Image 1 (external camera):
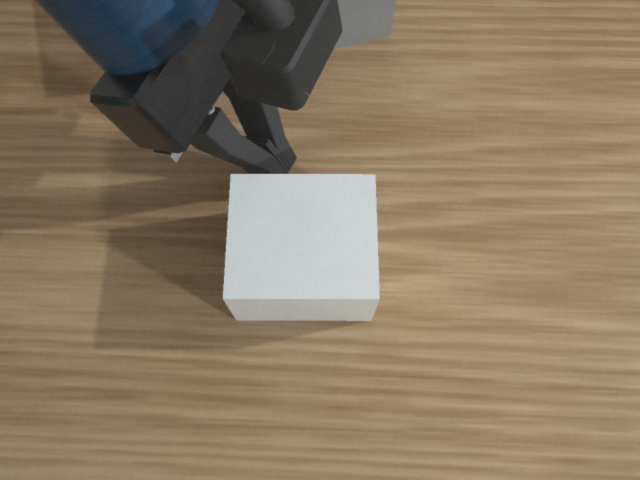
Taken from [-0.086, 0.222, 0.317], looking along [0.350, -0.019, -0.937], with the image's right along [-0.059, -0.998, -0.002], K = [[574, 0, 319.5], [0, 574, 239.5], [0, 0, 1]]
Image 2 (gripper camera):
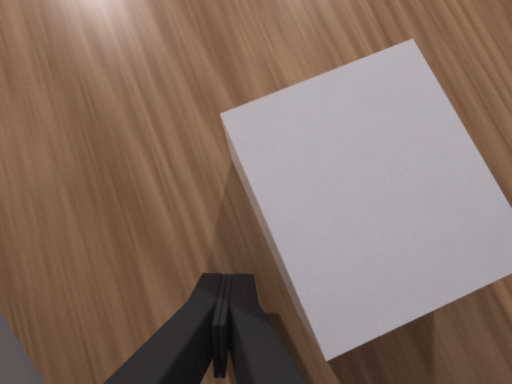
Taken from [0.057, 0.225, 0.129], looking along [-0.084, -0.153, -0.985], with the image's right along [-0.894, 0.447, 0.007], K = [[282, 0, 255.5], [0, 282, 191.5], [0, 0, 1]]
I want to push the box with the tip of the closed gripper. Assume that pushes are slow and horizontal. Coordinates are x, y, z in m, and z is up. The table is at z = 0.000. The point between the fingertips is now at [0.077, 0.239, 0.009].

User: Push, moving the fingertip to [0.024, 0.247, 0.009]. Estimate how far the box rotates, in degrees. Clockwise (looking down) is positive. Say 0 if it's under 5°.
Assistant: -36
